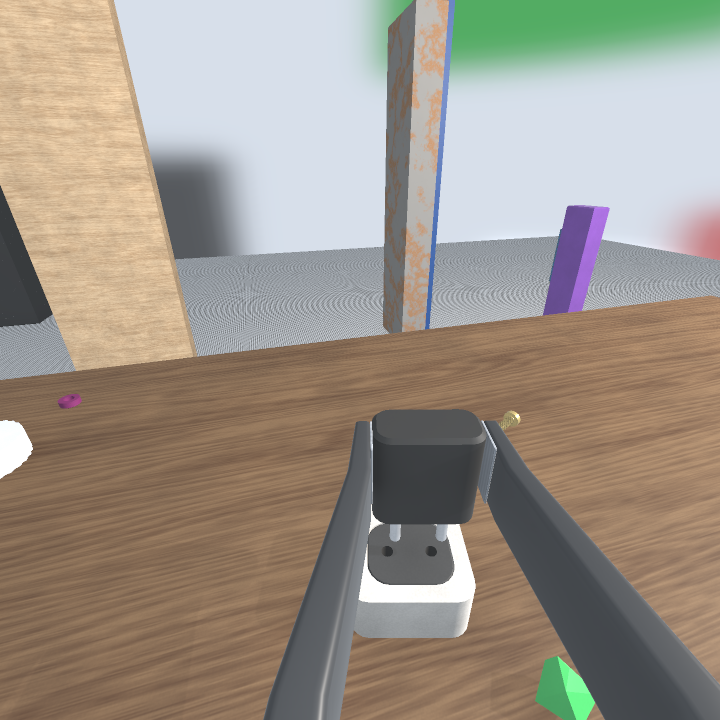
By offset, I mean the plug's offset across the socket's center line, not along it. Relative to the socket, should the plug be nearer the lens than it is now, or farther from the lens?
Farther

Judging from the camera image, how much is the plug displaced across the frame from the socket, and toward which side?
3.2 mm toward the right

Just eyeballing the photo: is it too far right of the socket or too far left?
It's too far right.

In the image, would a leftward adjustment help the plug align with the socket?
Yes
